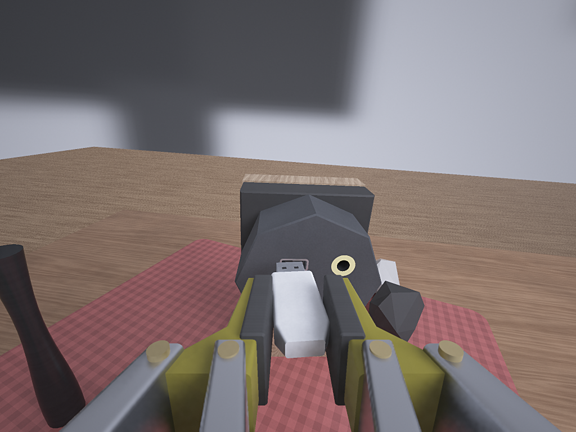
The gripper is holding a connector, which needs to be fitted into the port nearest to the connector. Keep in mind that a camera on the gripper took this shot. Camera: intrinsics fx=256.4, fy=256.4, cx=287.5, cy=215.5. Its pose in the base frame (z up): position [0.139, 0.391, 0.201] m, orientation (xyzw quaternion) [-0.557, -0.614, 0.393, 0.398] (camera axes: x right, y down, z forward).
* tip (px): (289, 266)
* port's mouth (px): (294, 264)
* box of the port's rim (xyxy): [281, 260, 306, 269]
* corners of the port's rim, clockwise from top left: (281, 260), (306, 260), (306, 269), (281, 269)
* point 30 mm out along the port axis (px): (299, 306)
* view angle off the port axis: 33 degrees
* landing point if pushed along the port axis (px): (287, 254)

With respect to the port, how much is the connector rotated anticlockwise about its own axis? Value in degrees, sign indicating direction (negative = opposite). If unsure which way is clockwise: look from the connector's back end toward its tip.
3

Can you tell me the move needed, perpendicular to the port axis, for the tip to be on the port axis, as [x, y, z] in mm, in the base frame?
[-0.4, 3.4, -6.2]

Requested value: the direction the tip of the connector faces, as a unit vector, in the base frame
[-0.98, -0.14, -0.10]

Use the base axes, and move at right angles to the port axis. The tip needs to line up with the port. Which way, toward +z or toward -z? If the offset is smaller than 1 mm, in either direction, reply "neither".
-z

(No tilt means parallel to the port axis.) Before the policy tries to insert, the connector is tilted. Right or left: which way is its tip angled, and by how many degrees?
Left, 3 degrees

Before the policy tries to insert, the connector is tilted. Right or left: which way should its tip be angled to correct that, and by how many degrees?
Right, 3 degrees

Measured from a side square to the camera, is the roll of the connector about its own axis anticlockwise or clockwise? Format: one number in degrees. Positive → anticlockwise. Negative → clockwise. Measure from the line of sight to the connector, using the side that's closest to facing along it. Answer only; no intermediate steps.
-10

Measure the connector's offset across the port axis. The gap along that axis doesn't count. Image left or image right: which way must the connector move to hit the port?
Image right

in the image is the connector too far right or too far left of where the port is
too far left

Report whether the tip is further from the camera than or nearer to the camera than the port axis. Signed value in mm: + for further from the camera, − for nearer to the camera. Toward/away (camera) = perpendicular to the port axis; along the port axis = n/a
-7

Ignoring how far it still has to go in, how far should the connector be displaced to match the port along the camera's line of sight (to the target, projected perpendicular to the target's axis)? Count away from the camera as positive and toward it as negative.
+7 mm

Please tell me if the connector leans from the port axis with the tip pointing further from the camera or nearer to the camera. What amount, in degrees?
6 degrees further

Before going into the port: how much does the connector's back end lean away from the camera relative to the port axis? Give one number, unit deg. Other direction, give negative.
-6
